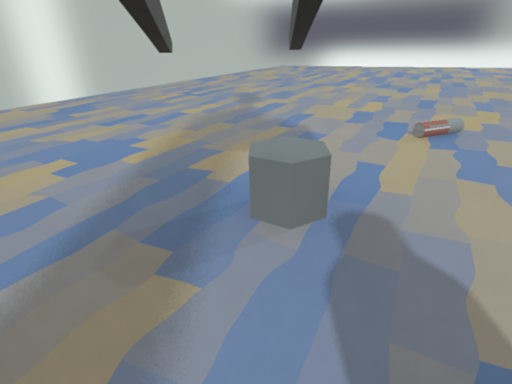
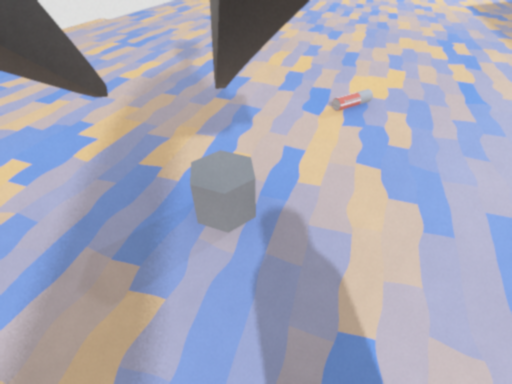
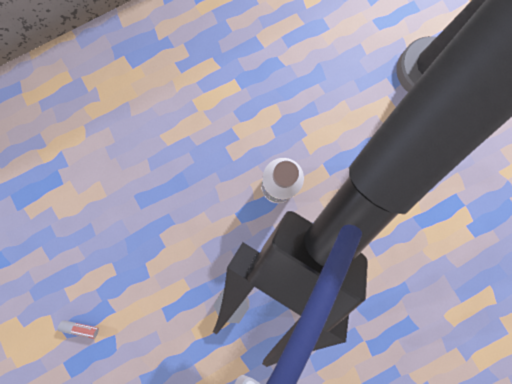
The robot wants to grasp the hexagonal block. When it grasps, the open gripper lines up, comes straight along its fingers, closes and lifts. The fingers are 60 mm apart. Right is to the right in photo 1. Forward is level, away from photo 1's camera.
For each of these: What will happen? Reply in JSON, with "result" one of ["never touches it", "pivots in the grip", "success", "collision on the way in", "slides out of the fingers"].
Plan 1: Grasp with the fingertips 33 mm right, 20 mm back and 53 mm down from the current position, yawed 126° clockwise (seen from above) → {"result": "success"}
